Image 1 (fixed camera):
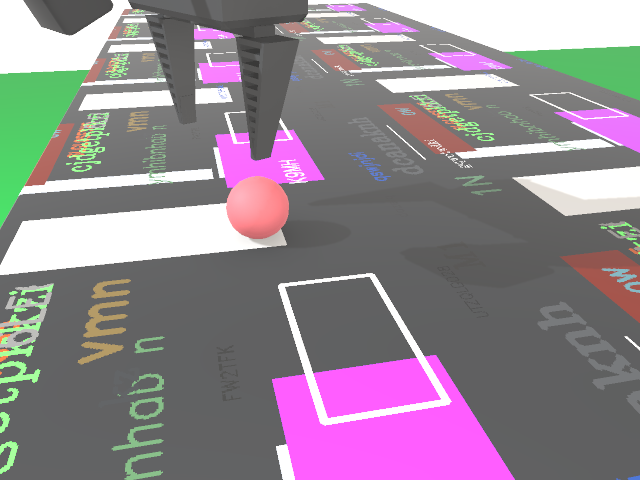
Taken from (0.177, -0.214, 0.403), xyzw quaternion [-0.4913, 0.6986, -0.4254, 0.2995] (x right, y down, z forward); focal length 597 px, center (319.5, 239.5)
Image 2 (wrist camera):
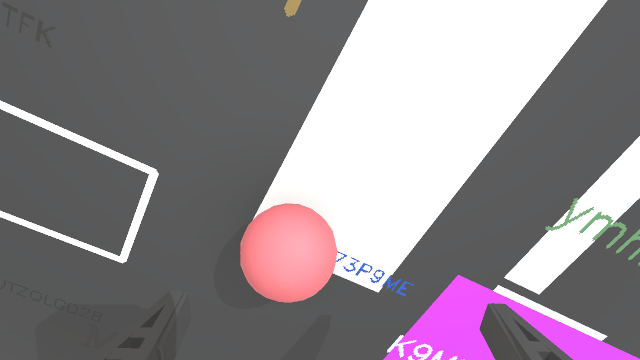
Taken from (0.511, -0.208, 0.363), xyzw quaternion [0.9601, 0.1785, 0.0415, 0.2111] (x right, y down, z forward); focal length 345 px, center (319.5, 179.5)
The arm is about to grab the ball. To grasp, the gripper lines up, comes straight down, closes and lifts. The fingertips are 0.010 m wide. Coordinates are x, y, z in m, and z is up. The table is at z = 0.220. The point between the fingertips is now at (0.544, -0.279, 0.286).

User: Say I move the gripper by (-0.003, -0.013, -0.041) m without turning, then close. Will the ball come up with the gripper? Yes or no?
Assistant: Yes

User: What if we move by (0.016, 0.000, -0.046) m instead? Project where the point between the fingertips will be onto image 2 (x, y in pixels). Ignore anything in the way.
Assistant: (366, 237)

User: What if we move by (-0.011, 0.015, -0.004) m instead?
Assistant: (320, 253)

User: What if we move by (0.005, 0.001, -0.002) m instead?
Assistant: (354, 307)

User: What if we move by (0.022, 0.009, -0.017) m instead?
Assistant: (404, 269)
